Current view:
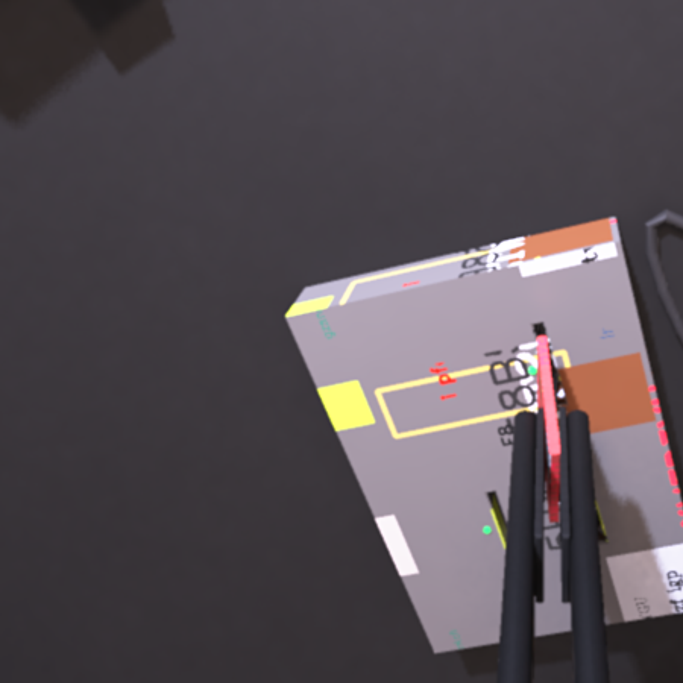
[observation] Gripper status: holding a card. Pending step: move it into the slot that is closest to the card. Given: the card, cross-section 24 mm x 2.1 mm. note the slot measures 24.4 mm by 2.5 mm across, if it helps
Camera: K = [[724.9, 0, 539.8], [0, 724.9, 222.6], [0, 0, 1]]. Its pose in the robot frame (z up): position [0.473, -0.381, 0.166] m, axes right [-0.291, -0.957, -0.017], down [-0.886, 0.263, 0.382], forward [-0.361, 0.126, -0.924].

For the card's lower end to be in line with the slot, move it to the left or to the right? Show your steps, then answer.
Leading end at (541, 371), slot at (550, 366)
Gap along the axis ≈ 4.6 mm
Pushed straight in, it lands at (541, 360)
Its miss has a component of 8.4 px to the left
Scale that way ≈ 4.07 px/mm
Offset = 8.4 / 4.07 = 2.1 mm
Answer: right
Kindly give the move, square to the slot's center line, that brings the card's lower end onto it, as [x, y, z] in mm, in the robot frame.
[-2.1, -1.5, 0.0]
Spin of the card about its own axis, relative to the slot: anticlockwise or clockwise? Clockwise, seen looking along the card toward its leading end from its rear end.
clockwise
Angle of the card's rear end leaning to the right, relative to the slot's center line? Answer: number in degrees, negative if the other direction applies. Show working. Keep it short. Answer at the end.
Leading end at (541, 371)
30 mm back along its center line: (553, 481)
If it were straight, that would be at (539, 456)
The difference has a component of 15.1 px to the right
At about 4.91 px/mm, that's 15.1 / 4.91 = 3.1 mm
Its rear end leans asin(3.1 / 30) = 6° that way, so its leading end points to the left
Answer: 6
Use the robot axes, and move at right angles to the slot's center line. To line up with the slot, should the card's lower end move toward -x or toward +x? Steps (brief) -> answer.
Move to the right ≈ 2.1 mm, along [-0.30, -0.95, 0.00]
Move further from the camera ≈ 1.5 mm, along [-0.95, 0.30, 0.00]
x: 2.1 × -0.3 + 1.5 × -0.95 = -2.1 mm
Answer: -x
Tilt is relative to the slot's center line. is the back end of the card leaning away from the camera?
yes
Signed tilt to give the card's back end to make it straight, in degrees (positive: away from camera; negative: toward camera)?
-14°
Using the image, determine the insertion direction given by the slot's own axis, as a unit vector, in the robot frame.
[0.00, 0.00, -1.00]
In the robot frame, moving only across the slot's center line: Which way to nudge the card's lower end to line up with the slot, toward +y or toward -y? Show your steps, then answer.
Move to the right ≈ 2.1 mm, along [-0.30, -0.95, 0.00]
Move further from the camera ≈ 1.5 mm, along [-0.95, 0.30, 0.00]
y: 2.1 × -0.95 + 1.5 × 0.3 = -1.5 mm
Answer: -y
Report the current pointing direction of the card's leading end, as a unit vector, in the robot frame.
[0.26, 0.03, -0.97]
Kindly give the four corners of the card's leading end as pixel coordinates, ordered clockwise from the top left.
(536, 336), (545, 335), (545, 404), (537, 404)
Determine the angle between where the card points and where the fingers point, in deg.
13 degrees
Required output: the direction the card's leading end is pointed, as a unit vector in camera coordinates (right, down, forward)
[-0.08, -0.59, 0.80]
